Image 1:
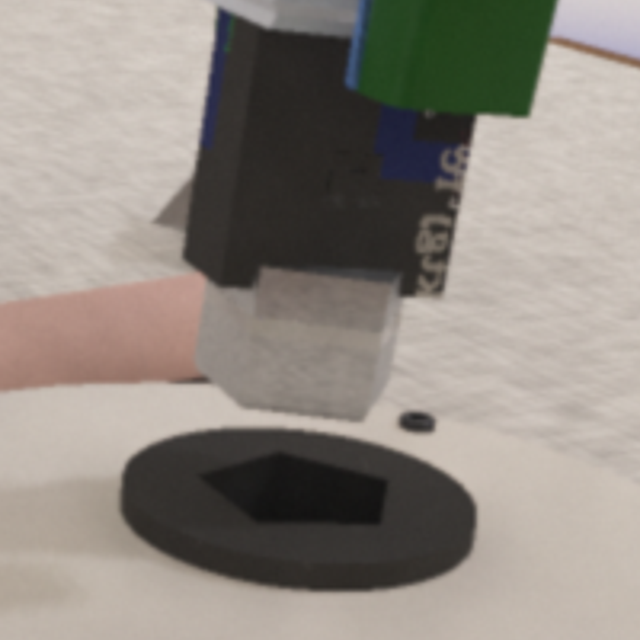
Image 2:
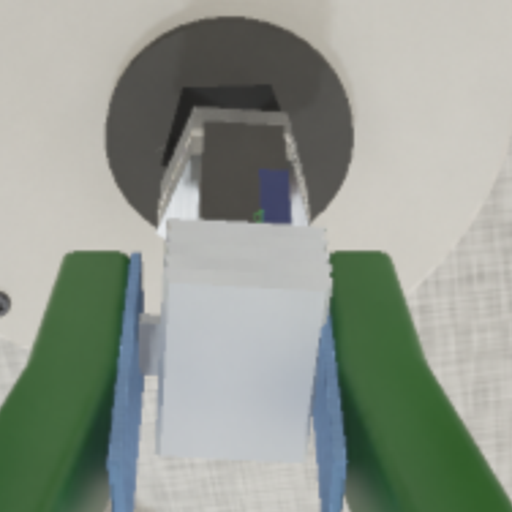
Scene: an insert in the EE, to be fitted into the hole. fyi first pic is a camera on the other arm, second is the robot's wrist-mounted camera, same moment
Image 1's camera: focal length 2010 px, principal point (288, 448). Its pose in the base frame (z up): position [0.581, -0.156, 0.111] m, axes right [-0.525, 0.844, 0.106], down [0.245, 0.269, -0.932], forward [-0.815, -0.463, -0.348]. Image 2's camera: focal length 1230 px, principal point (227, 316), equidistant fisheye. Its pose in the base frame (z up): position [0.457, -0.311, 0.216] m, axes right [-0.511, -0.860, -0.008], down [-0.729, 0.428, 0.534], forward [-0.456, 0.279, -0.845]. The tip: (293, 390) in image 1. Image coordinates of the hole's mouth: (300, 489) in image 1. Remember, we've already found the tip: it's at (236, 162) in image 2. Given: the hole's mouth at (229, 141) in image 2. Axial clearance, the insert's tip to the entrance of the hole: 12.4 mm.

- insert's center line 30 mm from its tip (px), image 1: (335, 141)
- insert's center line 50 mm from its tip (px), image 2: (238, 350)
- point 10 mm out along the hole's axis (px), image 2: (228, 166)
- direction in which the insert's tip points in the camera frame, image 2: [0.00, -0.59, 0.81]
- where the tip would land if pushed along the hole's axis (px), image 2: (236, 131)
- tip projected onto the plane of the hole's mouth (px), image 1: (282, 487)
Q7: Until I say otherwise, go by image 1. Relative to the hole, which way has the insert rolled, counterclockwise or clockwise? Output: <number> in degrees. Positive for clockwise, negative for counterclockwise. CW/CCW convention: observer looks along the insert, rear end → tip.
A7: +6
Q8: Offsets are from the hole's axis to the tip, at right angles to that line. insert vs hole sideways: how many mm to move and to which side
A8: 2.2 mm, right
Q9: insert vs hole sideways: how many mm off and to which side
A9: 2.2 mm, left
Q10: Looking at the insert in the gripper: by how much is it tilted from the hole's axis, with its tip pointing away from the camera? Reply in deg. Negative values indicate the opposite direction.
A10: -2
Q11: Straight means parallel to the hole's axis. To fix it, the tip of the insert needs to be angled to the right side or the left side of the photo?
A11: It needs to be angled to the right side.
